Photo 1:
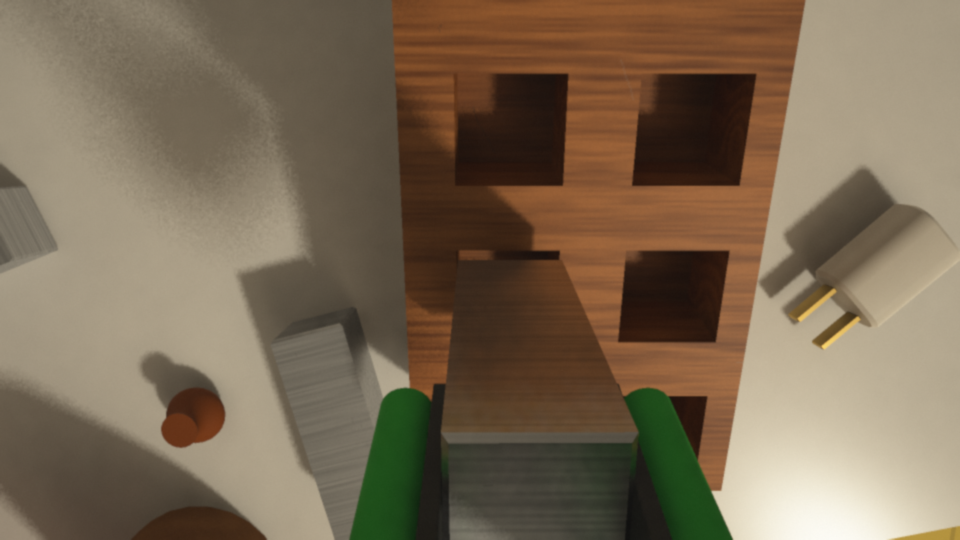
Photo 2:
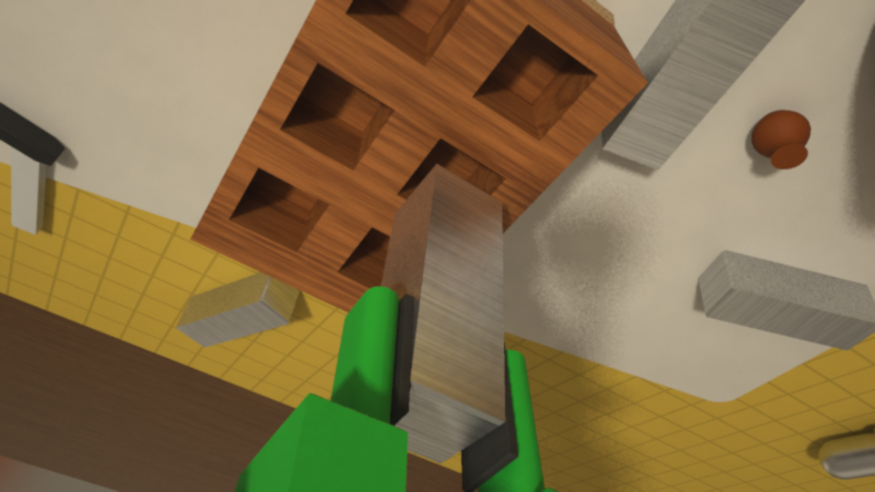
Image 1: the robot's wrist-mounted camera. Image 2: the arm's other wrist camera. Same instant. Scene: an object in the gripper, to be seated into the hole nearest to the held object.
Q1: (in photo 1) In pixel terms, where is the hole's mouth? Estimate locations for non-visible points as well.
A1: (507, 297)
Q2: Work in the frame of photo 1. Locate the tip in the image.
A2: (509, 307)
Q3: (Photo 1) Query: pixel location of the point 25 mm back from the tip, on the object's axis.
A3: (515, 352)
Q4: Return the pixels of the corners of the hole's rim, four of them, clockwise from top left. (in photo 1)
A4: (456, 250), (559, 250), (555, 342), (457, 342)
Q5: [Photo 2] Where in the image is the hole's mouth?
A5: (450, 186)
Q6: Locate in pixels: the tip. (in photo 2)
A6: (447, 206)
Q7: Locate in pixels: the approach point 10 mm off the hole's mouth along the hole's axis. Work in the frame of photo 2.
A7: (450, 205)
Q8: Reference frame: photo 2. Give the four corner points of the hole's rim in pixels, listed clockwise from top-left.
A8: (440, 137), (506, 178), (460, 230), (396, 194)
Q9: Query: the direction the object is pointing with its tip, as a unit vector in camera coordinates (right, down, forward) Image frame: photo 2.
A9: [0.07, -0.68, 0.73]
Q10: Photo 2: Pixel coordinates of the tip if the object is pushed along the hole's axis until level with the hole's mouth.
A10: (447, 190)
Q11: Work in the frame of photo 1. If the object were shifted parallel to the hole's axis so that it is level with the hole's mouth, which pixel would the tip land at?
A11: (507, 291)
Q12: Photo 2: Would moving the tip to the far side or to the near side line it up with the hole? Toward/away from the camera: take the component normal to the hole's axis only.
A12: near side
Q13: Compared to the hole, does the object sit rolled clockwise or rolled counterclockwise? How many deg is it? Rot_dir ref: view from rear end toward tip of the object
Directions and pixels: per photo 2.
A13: 0.0°
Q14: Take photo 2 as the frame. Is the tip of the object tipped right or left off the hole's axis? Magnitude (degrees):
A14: 2.7° right
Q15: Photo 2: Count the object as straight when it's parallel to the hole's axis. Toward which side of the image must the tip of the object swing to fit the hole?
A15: Left
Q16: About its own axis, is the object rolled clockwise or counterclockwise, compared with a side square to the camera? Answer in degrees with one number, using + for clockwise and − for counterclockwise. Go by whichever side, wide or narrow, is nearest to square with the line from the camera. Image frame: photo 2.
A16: 30.4
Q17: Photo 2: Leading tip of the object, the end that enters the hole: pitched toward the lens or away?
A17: Toward the lens
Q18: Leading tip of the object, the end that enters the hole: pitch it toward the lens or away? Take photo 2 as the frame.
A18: Away
